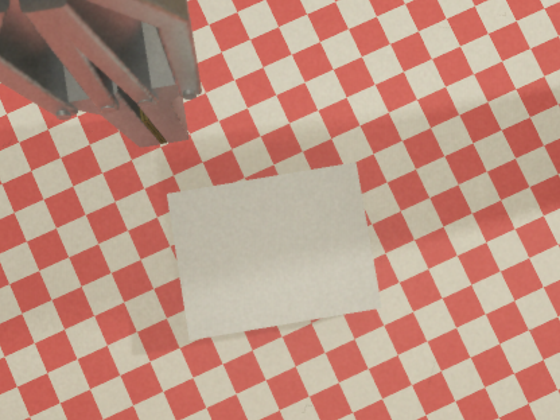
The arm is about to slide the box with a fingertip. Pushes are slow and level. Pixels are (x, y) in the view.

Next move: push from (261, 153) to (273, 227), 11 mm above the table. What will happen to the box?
It slides along with almost no turn.
